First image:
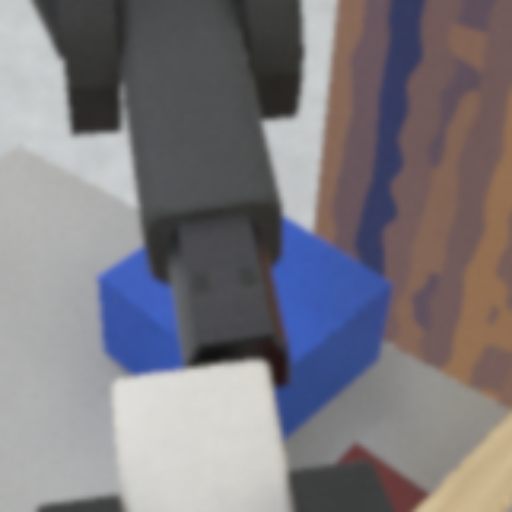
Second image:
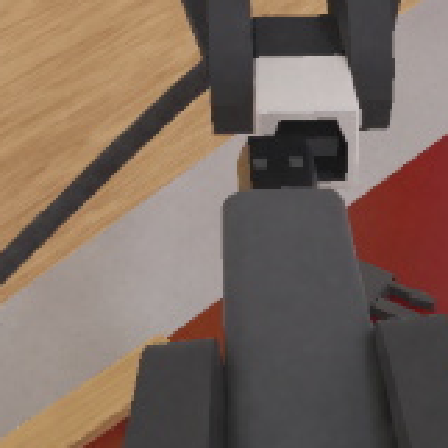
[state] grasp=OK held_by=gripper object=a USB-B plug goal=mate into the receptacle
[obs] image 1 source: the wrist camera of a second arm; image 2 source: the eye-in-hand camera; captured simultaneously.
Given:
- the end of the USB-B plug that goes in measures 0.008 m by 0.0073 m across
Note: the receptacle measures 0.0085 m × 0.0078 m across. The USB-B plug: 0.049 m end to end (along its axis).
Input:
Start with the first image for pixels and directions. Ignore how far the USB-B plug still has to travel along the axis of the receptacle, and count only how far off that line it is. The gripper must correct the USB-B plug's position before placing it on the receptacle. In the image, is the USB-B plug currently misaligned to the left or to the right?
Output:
To the right
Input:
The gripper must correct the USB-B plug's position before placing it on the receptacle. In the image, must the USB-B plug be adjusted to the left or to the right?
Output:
To the left
